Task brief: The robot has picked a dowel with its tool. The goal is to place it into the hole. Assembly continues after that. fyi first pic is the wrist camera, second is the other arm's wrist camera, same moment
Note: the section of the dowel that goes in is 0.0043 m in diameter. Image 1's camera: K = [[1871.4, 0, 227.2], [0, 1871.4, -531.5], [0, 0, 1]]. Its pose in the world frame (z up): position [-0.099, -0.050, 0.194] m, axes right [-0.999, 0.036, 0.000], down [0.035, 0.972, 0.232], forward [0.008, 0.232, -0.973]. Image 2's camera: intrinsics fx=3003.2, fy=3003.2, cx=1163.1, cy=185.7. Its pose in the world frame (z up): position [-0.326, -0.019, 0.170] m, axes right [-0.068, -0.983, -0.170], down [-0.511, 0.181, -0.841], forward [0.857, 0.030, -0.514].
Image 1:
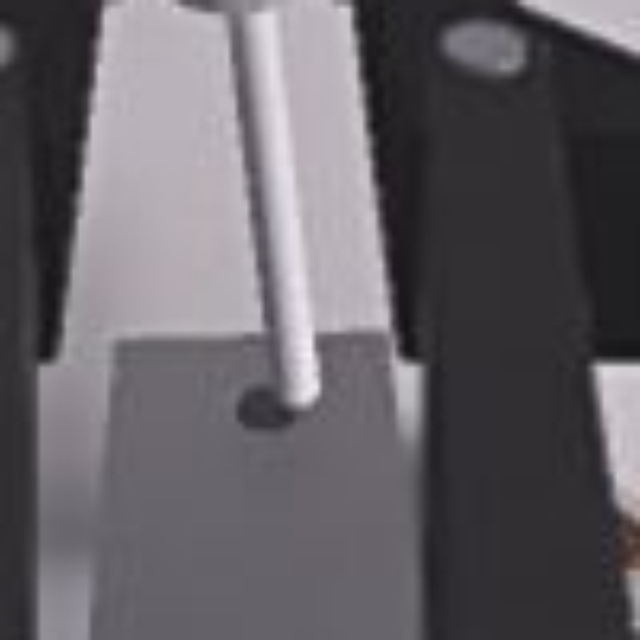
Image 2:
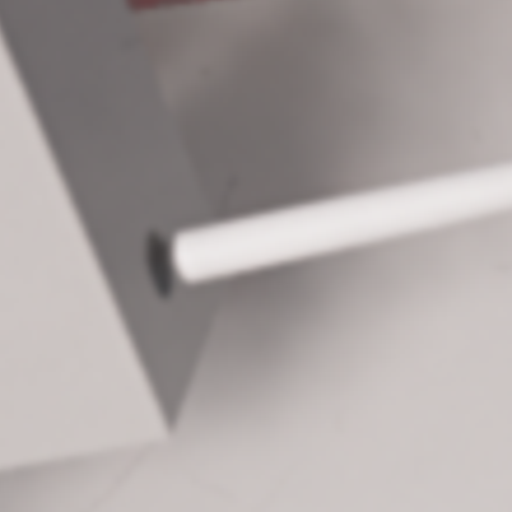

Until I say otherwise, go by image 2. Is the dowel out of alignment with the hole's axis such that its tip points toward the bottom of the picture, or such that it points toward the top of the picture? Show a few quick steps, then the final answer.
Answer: Tip at (185, 257)
20 mm back along its center line: (412, 207)
If it were straight, that would be at (410, 215)
The difference has a component of 7.9 px toward the top of the picture
At about 11.55 px/mm, that's 7.9 / 11.55 = 0.7 mm
Its back end leans asin(0.7 / 20) = 2° that way, so its tip points toward the bottom of the picture
=> Down

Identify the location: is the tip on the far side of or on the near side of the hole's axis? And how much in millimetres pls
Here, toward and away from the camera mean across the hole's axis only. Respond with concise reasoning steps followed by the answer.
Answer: Image 2: tip at (185, 257), hole at (161, 264)
Image 1: tip at (295, 389), hole at (266, 407)
Let g be the gap along the axis, d the offset away from image 2's camera, and s the offset downward in image 2
s ≈ -0.2 mm
In image 2 it looks 2.0 mm out along the axis: 0.94 g + 0.34 d = 2.0
In image 1 it looks 2.7 mm across the axis (right is positive): -0.87 d + 0.49 s = 2.7
Solving: g = 3.3 mm, d = -3.2 mm
=> 3.2 mm to the near side

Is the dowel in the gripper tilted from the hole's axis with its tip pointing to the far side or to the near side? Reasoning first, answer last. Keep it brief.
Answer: If it were straight, the dowel would be seen about 70° from end-on
It's seen about 74° from end-on
Its back end leans 74 - 70 = 4° to the far side, so its tip points to the near side
=> Near side
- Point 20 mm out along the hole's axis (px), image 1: (259, 219)
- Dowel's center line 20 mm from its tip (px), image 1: (272, 199)
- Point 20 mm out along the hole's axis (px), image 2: (383, 223)
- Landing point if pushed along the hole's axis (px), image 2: (147, 264)
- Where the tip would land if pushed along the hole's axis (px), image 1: (296, 420)
